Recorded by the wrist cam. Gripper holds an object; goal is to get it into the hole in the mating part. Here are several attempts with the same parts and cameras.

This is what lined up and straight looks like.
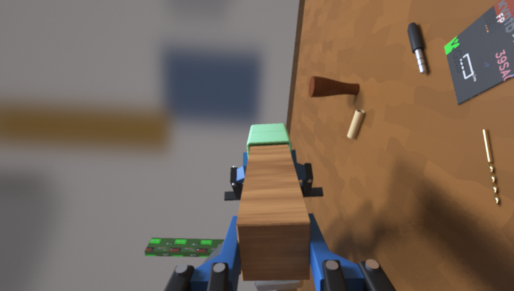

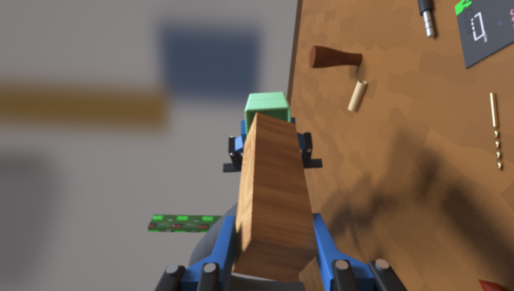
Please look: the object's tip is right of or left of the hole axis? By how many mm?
0 mm

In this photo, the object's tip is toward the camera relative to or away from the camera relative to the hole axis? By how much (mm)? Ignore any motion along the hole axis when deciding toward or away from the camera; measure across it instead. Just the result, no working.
0 mm

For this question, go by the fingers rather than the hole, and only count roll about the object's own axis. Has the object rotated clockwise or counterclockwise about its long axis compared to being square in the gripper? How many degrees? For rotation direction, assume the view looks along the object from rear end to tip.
clockwise, 23°

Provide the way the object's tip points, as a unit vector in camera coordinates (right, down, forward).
[0.02, -0.60, 0.80]

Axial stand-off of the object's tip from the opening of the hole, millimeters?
Hard to tell from this far: about 0 to 21 mm. A closer look would settle it.

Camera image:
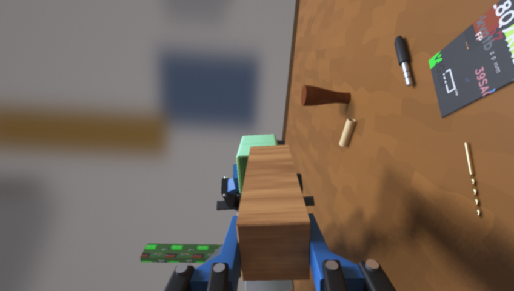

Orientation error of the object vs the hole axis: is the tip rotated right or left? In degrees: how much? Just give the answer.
right, 1°

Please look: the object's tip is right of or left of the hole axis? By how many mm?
right, 10 mm

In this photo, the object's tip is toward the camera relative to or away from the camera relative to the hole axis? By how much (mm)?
toward, 12 mm

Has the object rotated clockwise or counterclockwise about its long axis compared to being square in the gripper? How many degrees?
0°

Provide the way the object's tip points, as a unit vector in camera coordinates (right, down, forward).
[0.03, -0.32, 0.95]

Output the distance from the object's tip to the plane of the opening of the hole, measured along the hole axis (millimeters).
1 mm

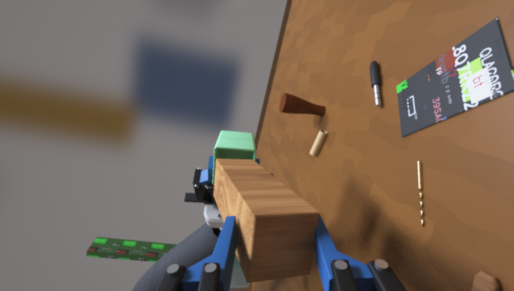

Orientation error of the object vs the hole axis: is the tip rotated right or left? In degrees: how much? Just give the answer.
left, 14°

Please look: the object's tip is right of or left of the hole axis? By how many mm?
0 mm

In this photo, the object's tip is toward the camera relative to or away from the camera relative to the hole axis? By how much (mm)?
away, 3 mm

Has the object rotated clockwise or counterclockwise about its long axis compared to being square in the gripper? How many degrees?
clockwise, 10°

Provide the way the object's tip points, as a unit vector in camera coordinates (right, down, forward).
[-0.31, -0.18, 0.93]

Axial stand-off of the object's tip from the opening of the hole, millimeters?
Hard to tell from this far: about 2 to 27 mm. A closer look would settle it.

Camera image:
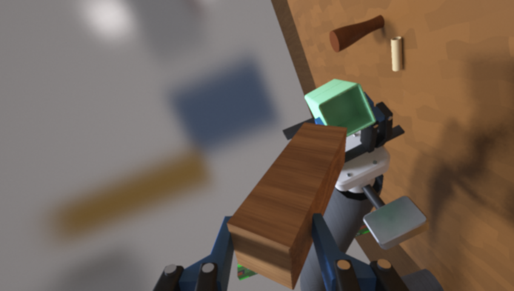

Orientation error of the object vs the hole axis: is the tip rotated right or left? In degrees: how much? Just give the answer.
right, 28°

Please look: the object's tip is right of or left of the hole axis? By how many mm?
left, 23 mm

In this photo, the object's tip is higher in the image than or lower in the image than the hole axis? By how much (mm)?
lower, 20 mm

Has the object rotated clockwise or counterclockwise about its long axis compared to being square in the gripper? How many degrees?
counterclockwise, 4°

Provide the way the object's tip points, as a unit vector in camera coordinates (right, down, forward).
[0.48, -0.51, 0.71]

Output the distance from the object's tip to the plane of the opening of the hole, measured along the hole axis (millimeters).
22 mm

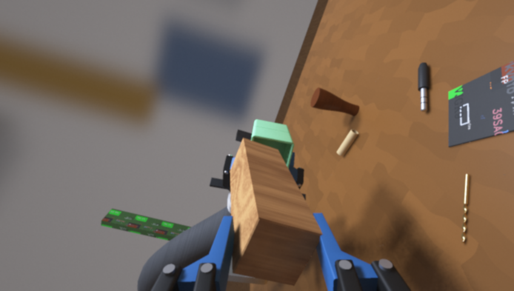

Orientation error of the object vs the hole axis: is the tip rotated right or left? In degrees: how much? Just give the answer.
left, 8°

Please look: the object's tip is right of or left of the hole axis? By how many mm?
left, 14 mm

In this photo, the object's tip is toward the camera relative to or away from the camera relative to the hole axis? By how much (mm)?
toward, 1 mm

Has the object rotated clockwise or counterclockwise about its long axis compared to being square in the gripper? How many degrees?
clockwise, 26°

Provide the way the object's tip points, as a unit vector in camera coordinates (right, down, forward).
[-0.11, -0.35, 0.93]

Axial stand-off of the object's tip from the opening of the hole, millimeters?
Hard to tell from this far: about 0 to 20 mm. A closer look would settle it.

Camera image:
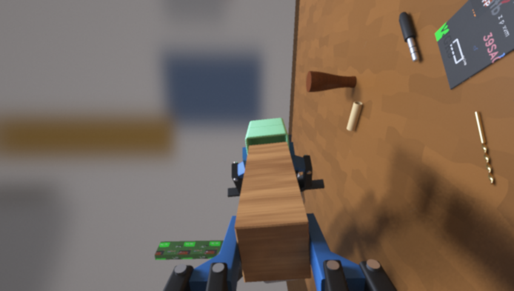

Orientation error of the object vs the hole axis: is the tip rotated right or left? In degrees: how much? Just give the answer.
0°

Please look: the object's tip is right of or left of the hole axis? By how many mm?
right, 1 mm

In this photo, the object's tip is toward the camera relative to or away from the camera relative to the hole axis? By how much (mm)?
away, 2 mm

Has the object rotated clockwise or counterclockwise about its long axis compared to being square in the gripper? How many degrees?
counterclockwise, 3°

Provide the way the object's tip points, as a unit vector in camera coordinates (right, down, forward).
[0.03, -0.34, 0.94]

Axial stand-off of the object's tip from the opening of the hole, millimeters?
Hard to tell from this far: about 0 to 21 mm. A closer look would settle it.

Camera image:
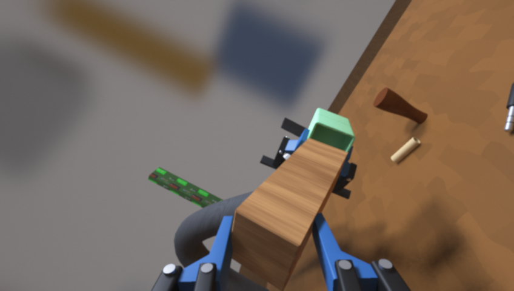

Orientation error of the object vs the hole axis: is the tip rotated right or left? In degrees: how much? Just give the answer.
right, 15°

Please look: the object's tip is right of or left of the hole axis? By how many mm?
left, 4 mm

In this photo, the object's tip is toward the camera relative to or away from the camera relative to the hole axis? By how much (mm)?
away, 2 mm

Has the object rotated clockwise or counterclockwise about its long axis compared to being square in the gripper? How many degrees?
clockwise, 15°

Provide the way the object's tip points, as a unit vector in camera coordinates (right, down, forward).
[0.49, -0.33, 0.81]

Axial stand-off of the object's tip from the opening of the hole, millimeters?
Hard to tell from this far: about 19 to 44 mm. A closer look would settle it.
